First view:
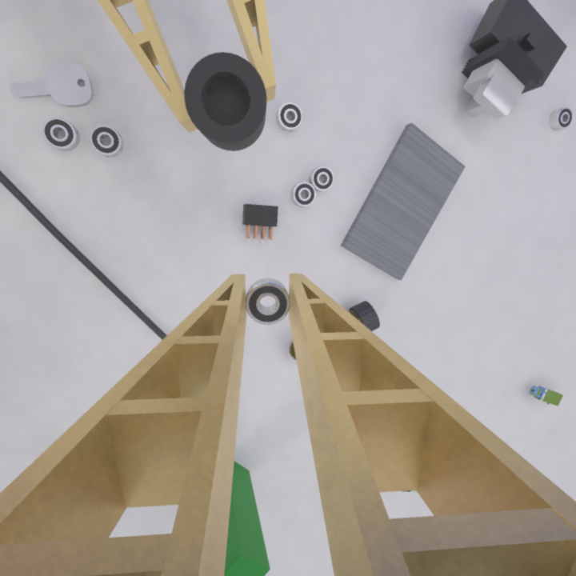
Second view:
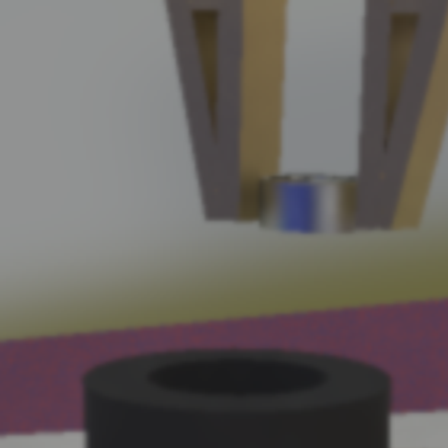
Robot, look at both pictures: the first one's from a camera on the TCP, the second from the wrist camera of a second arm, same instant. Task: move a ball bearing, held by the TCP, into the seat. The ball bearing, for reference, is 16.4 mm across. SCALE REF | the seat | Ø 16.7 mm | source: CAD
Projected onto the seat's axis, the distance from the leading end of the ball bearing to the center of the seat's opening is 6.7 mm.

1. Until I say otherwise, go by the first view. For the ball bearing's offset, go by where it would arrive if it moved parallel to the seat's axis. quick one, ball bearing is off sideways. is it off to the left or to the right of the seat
to the right
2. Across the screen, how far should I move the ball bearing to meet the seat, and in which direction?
13.1 mm to the left
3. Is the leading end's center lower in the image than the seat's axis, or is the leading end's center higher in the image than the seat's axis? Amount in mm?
lower, 70.4 mm
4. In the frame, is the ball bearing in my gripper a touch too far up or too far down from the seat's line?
down
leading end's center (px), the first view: (267,298)
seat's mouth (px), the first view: (225,99)
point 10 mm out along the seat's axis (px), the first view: (223,90)
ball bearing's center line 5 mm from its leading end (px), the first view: (267,302)
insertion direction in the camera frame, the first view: [-0.08, -0.27, 0.96]
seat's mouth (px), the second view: (238,376)
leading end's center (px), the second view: (317,227)
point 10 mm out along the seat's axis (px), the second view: (238,267)
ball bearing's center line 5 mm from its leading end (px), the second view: (318,191)
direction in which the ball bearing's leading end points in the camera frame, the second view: [-0.02, 0.96, 0.28]
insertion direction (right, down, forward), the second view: [-0.02, 0.96, 0.28]
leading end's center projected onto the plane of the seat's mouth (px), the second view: (317,275)
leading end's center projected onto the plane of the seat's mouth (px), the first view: (267,293)
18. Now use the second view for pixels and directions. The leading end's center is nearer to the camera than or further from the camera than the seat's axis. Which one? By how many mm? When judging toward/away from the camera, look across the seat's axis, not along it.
further, 71.1 mm
